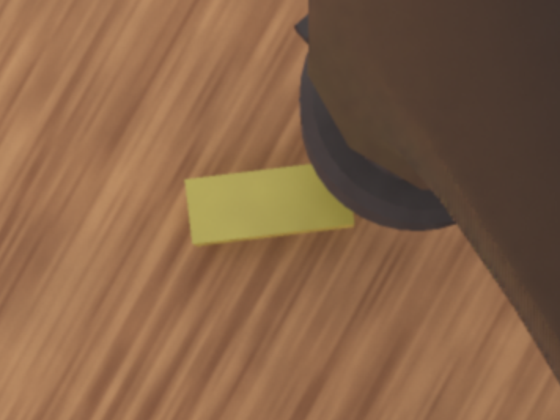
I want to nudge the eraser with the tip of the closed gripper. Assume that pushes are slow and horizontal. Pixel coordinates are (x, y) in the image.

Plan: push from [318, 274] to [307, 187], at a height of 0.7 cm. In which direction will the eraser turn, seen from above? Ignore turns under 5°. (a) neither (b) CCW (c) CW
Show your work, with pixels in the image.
In the image, it goes mostly up.
The center of mass is at [270, 203].
The push's line passes right of the center of mass.
Pushing up, right of the center of mass, turns it counterclockwise.
Answer: b
